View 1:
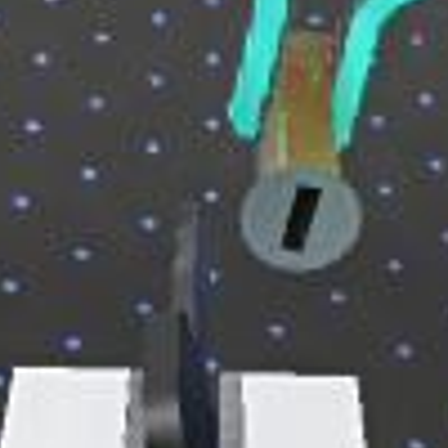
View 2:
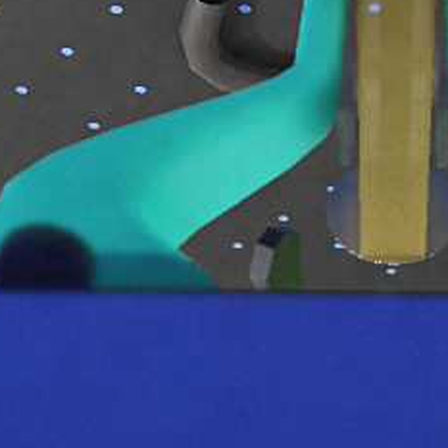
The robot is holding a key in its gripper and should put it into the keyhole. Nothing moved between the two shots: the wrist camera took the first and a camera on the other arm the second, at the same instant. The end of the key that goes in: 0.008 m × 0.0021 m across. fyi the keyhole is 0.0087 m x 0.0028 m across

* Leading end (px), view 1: (193, 211)
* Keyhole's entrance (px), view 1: (300, 218)
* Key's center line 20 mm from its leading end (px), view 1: (190, 304)
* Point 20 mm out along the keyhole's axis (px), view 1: (308, 310)
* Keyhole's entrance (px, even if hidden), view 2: (393, 208)
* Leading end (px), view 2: (270, 238)
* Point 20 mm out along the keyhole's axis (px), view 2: (392, 327)
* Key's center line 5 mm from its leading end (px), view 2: (273, 268)
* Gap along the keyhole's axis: 4.3 mm
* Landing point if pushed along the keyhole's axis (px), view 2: (268, 210)
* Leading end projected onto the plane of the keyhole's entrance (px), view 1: (193, 193)
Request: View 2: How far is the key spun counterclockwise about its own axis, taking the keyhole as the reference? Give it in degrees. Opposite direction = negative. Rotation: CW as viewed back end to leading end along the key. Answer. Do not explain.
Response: 25
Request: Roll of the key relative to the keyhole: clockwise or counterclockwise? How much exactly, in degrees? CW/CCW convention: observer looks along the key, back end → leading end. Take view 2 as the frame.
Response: 25° counterclockwise
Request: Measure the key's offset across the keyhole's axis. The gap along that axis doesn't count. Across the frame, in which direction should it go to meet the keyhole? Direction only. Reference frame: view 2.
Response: right
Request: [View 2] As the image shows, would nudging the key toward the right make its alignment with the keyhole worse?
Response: No
